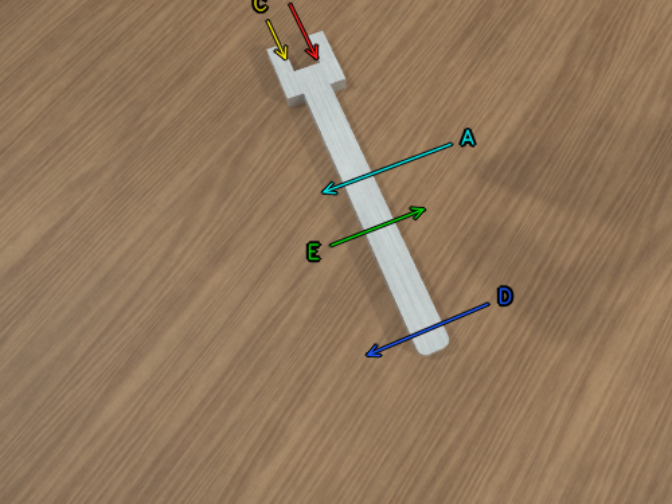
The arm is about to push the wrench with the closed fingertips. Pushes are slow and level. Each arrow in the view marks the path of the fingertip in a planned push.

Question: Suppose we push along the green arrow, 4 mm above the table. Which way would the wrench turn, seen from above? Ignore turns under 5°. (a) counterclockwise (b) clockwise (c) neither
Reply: a
